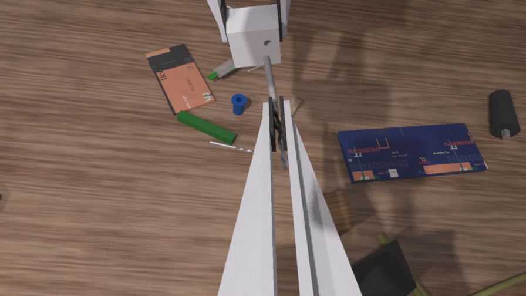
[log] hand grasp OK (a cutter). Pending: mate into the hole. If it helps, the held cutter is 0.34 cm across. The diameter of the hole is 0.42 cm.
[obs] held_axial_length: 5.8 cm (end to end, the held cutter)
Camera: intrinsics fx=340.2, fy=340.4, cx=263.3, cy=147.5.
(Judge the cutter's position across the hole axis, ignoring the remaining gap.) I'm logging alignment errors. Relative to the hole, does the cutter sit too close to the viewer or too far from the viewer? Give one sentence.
It sits too close to the viewer.
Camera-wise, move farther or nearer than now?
Farther
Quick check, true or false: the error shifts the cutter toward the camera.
True
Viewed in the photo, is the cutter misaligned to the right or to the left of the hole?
Left
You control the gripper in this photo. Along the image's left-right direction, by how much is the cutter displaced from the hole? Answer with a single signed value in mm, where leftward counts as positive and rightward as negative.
+1.2 mm
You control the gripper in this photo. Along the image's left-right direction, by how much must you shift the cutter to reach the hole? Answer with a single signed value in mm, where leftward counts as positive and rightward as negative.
-1.2 mm
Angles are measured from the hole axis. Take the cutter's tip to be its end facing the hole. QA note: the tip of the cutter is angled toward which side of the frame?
Left
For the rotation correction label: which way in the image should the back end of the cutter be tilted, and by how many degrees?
Left, 5°
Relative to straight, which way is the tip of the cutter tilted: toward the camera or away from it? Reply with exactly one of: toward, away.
toward
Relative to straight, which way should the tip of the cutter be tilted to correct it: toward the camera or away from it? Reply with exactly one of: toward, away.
away
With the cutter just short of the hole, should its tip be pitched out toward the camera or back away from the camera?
Back away from the camera
